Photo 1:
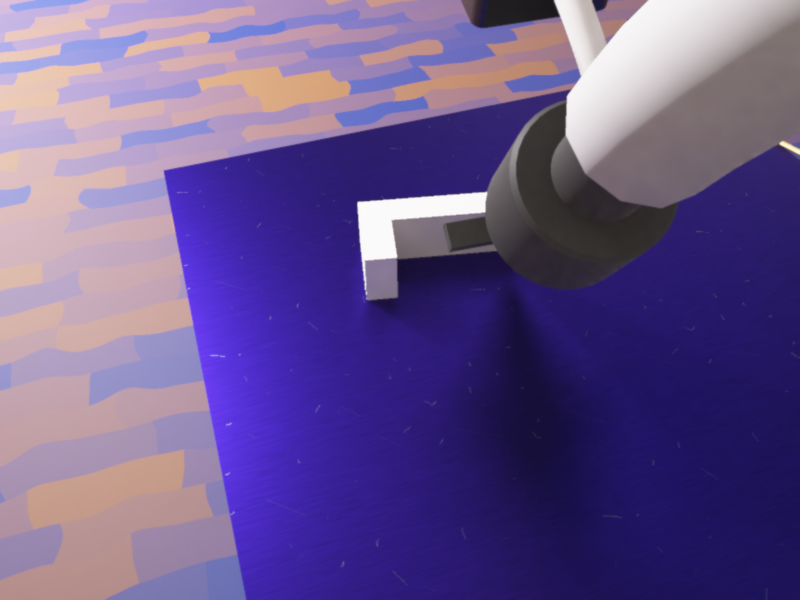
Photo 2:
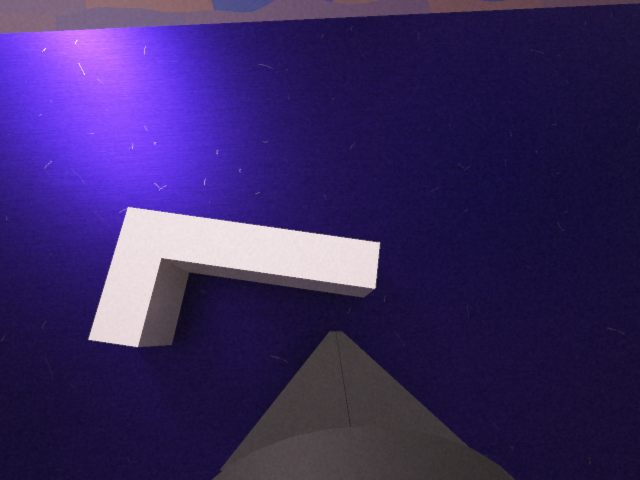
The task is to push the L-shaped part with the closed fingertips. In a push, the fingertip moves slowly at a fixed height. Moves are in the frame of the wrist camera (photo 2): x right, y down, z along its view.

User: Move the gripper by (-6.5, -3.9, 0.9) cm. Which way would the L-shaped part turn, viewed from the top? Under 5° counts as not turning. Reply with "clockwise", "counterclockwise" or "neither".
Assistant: neither

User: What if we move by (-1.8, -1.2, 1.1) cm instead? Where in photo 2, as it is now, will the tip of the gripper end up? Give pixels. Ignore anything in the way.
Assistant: (296, 315)

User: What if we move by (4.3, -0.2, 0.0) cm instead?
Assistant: (430, 342)

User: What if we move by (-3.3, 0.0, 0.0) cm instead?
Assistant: (261, 347)

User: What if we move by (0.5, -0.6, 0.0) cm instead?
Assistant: (346, 332)

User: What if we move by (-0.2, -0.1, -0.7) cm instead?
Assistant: (330, 350)
